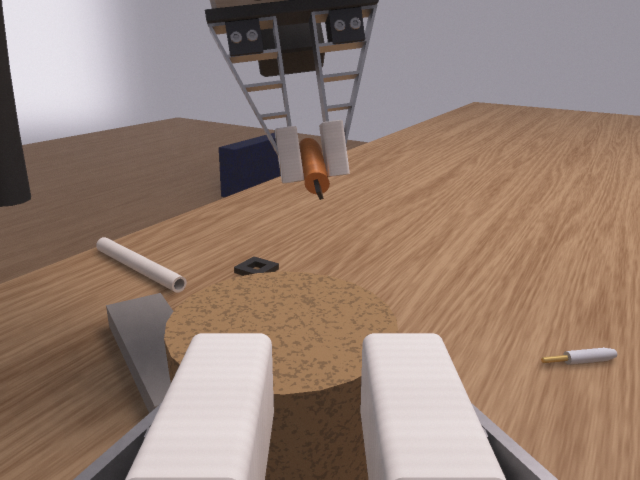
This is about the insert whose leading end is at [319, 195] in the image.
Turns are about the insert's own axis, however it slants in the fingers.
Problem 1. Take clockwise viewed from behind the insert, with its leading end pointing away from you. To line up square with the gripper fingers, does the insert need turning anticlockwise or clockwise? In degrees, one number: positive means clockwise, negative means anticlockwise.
-15
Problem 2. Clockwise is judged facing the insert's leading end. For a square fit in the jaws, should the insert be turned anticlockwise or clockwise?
clockwise
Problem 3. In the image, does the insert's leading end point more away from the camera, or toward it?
toward
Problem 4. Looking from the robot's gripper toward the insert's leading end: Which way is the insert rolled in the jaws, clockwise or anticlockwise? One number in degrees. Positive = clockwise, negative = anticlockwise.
+15
